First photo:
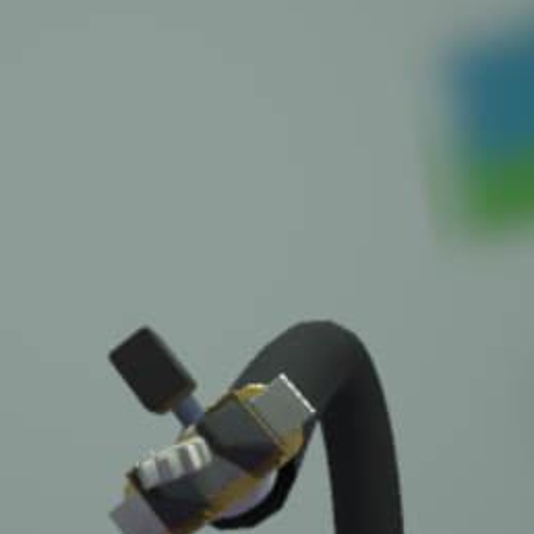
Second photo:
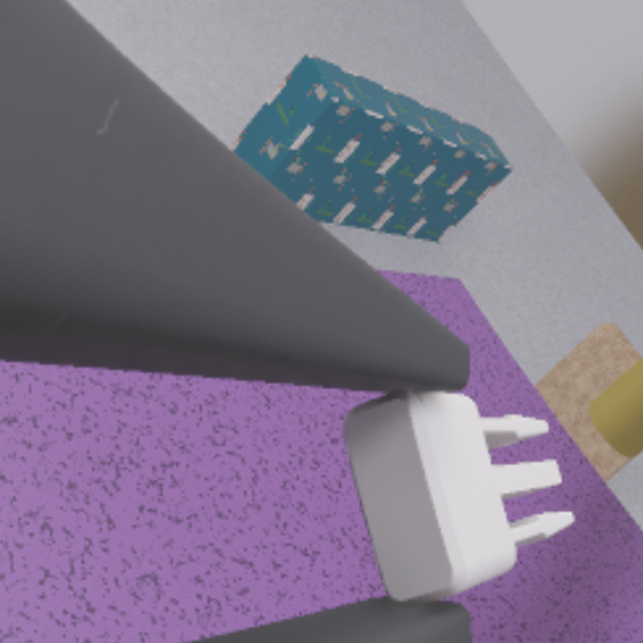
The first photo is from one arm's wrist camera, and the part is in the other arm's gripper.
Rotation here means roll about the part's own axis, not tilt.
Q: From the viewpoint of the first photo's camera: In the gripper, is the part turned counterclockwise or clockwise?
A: Clockwise
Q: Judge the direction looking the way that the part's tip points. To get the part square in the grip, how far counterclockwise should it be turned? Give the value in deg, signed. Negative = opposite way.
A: -17
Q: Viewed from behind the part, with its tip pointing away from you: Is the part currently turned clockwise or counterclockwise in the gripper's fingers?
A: Counterclockwise
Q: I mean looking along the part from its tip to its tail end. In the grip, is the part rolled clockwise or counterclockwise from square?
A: Clockwise
